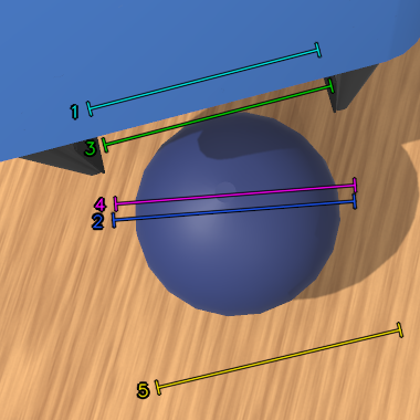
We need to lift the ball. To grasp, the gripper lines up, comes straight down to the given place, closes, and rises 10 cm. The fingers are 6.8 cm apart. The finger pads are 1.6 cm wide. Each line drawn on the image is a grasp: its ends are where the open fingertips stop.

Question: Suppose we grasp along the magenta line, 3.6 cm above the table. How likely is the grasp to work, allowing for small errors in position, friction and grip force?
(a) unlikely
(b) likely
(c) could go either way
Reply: b
